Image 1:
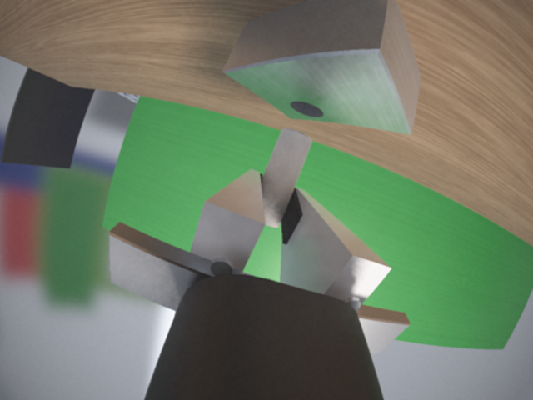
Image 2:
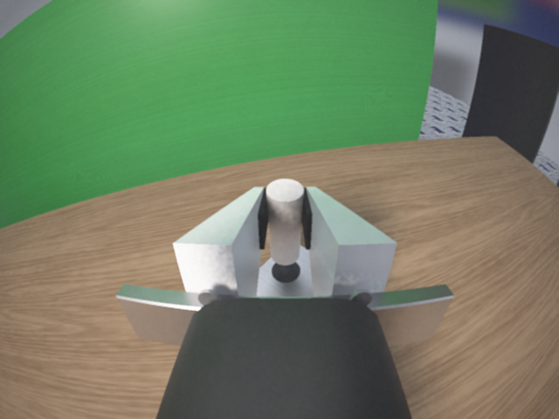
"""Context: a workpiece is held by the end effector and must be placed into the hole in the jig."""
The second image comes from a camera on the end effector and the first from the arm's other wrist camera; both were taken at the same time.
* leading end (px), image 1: (297, 134)
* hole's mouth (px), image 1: (306, 109)
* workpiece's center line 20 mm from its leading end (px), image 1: (284, 167)
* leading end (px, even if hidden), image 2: (285, 254)
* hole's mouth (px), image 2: (285, 270)
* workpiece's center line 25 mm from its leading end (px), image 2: (285, 227)
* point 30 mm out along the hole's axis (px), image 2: (283, 242)
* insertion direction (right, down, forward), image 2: [0.06, 0.74, 0.67]
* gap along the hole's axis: 1.55 cm
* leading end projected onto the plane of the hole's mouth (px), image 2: (286, 267)
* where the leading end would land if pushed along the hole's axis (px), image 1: (305, 110)
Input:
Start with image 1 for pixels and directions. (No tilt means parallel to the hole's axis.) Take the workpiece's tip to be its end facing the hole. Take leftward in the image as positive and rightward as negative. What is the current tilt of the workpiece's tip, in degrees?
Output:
-2°
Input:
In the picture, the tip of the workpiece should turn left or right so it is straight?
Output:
left
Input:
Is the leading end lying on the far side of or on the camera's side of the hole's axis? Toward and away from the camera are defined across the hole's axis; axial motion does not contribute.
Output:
far side
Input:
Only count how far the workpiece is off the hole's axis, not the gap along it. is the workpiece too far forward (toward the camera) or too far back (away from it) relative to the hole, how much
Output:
too far back, 2.1 mm
